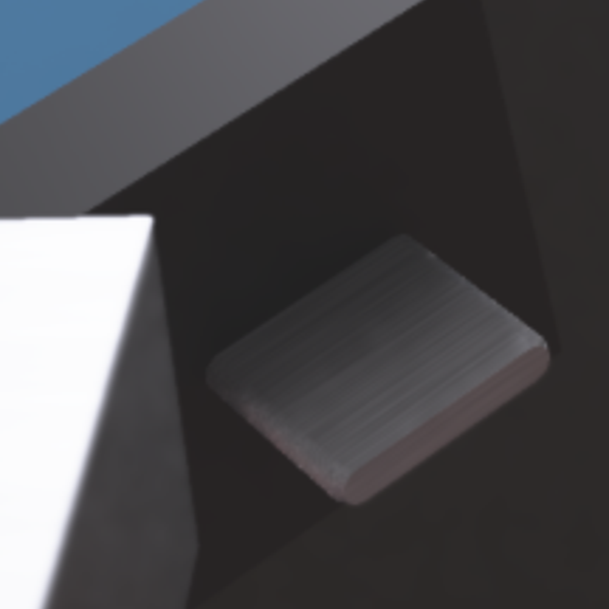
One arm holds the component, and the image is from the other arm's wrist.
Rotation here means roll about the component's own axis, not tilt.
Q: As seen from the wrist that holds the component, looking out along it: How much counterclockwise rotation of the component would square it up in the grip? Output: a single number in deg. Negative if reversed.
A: 27.6
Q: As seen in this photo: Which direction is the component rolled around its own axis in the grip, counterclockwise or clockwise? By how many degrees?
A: 27.6 deg counterclockwise
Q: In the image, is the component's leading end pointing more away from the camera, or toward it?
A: Toward
